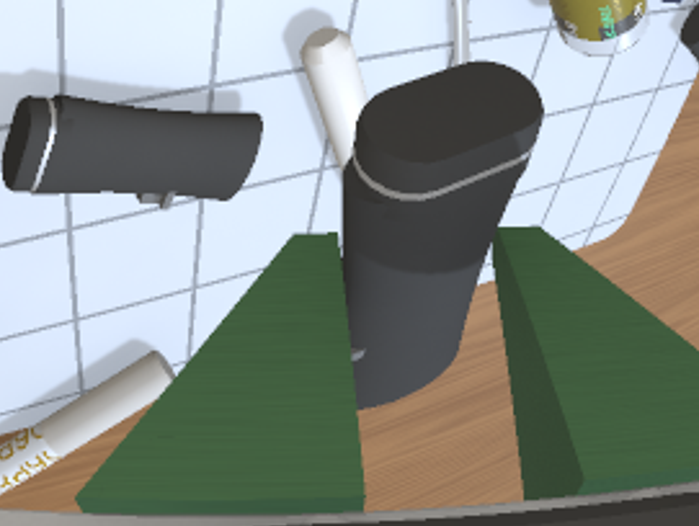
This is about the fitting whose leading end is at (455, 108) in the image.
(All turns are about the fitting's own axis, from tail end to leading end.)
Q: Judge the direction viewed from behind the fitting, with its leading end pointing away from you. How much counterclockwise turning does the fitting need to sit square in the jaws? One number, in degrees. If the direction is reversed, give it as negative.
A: 25
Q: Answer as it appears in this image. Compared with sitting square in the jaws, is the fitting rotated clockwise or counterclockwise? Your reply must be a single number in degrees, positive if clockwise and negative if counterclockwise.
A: -25
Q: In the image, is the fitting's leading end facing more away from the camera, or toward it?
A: Toward
